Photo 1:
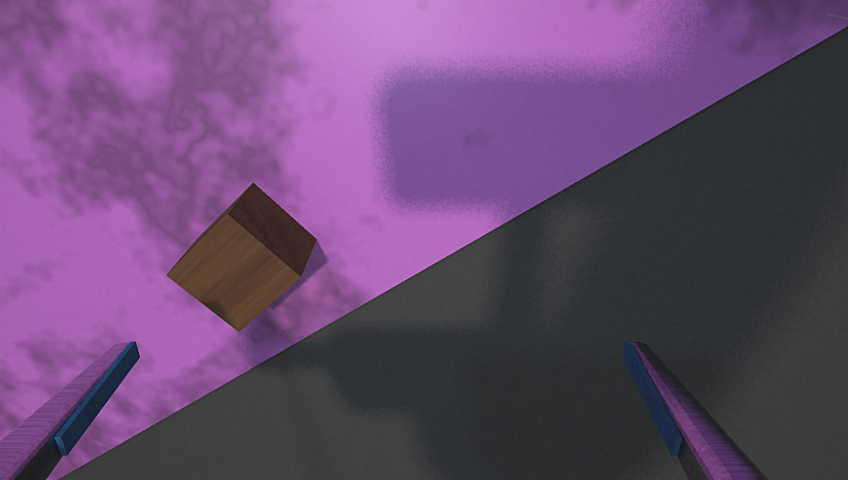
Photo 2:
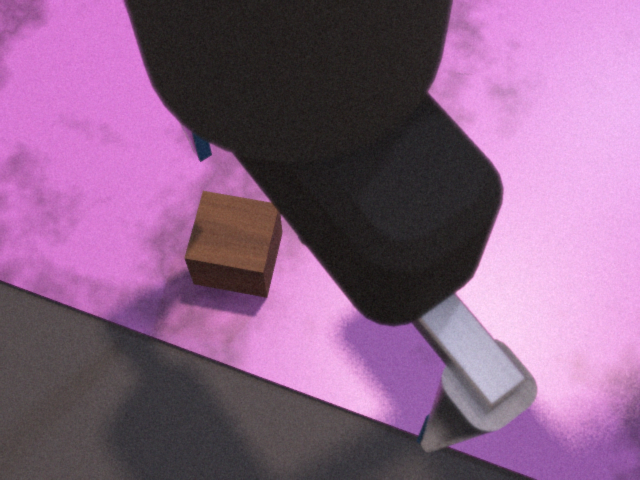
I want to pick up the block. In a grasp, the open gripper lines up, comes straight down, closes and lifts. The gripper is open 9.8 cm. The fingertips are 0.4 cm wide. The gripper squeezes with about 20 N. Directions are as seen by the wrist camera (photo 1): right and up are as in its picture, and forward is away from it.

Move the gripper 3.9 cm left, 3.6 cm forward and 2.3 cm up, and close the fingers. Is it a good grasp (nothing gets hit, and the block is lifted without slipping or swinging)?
No

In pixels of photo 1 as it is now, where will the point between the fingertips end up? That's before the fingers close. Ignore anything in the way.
(242, 237)
